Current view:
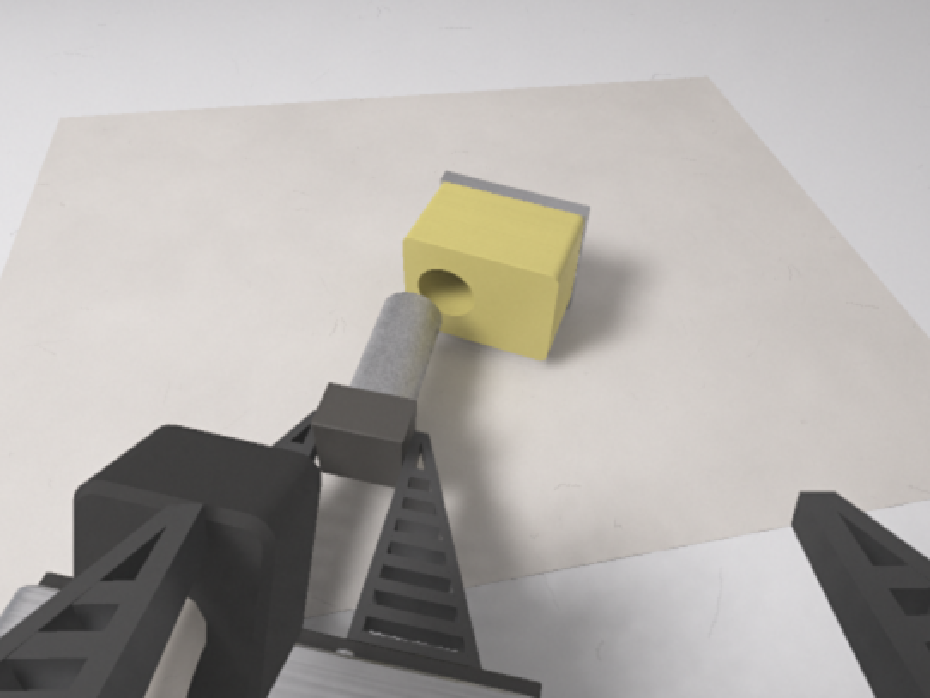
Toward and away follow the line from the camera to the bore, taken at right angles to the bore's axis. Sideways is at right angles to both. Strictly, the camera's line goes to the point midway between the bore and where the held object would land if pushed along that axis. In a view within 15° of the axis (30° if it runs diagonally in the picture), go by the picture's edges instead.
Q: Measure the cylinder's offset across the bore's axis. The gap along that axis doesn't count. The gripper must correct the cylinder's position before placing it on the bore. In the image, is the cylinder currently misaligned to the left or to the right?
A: To the left
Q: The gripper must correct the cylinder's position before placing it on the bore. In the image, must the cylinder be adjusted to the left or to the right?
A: To the right
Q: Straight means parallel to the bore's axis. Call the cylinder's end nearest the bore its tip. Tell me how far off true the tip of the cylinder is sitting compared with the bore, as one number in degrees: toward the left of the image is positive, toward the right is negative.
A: 8.1°
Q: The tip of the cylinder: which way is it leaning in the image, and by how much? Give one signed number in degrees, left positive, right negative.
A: 8.1°
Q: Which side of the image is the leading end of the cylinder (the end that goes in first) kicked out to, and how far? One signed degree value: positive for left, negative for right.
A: 8.1°
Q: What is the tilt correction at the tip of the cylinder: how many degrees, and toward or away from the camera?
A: 3.8° toward the camera
